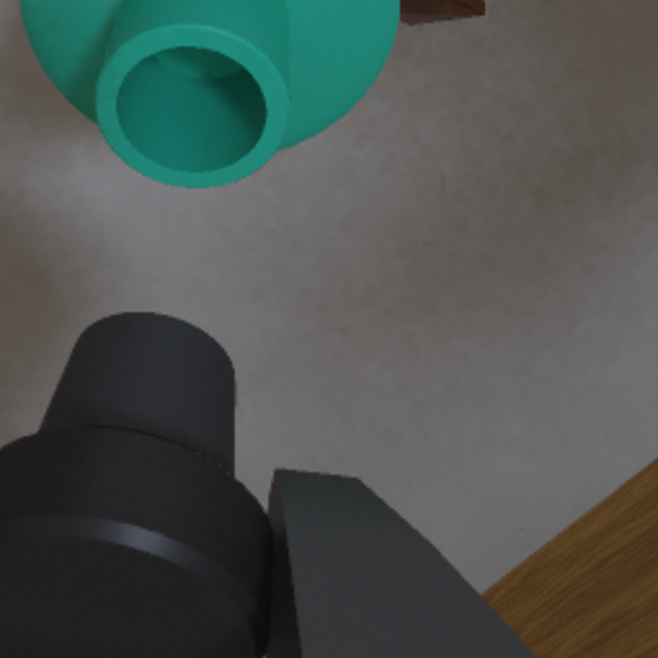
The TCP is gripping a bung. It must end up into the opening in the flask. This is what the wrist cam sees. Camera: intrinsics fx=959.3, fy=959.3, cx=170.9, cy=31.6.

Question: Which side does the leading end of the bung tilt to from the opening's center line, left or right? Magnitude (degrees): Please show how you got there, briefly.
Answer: Leading end at [153, 370]
20 mm back along its center line: [113, 561]
If it were straight, that would be at [125, 557]
The difference has a component of 11.3 px left
At about 11.78 px/mm, that's 11.3 / 11.78 = 1.0 mm
Its rear end leans asin(1.0 / 20) = 3° that way, so its leading end points right
So: 3° right

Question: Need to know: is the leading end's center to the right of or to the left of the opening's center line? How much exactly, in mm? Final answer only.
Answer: 0.0 mm

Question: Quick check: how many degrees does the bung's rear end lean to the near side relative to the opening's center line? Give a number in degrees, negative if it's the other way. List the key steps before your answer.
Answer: If it were straight, the bung would be seen about 49° from end-on
It's seen about 52° from end-on
Its rear end leans 52 - 49 = 3° to the far side, so its leading end points to the near side
So: -3

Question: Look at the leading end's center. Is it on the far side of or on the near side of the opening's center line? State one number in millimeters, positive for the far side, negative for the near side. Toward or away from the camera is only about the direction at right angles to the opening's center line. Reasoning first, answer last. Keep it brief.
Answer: Leading end at [153, 370], opening at [190, 111]
Gap along the axis ≈ 36.7 mm
Pushed straight in, it lands at [184, 156]
Its miss has a component of 44.9 px to the far side
Scale that way ≈ 6.1 px/mm
Offset = 44.9 / 6.1 = 7.4 mm
So: +7.4
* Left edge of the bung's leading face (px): [72, 354]
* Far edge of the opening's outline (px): [182, 171]
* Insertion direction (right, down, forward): [0.10, -0.49, 0.87]
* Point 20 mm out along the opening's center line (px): [176, 209]
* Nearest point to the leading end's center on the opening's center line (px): [160, 319]
